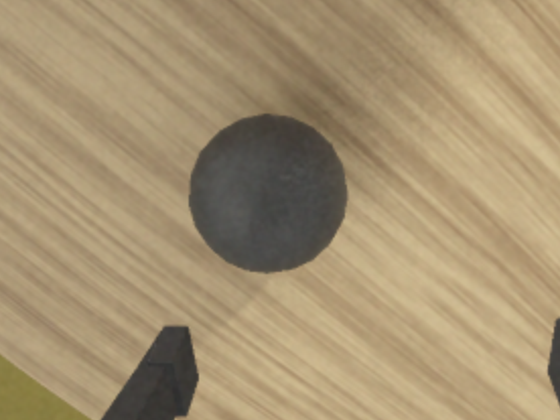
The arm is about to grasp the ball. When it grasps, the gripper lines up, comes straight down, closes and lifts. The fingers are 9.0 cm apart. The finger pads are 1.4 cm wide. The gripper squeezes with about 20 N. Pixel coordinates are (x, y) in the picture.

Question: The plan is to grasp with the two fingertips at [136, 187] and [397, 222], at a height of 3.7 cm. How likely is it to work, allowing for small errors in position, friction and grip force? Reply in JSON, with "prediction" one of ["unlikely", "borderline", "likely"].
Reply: {"prediction": "borderline"}
